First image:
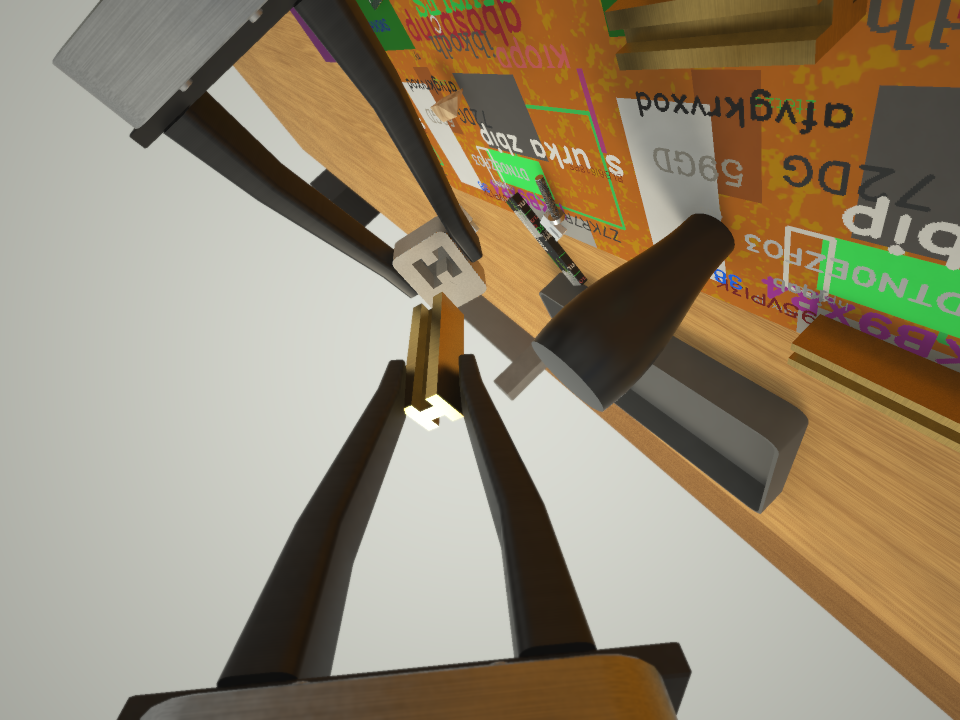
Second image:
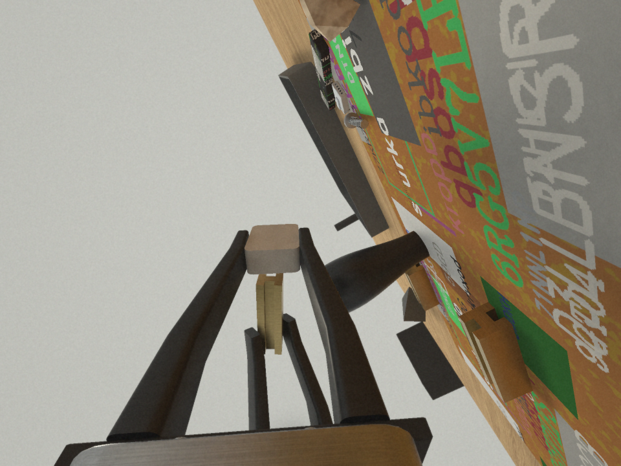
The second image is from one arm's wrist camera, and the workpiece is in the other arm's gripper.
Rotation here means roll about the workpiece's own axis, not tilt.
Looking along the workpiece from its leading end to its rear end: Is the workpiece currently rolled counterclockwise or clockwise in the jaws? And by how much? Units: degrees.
31.4 degrees clockwise
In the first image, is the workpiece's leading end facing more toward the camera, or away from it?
Away
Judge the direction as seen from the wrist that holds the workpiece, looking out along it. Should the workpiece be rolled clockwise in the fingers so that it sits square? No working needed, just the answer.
Yes
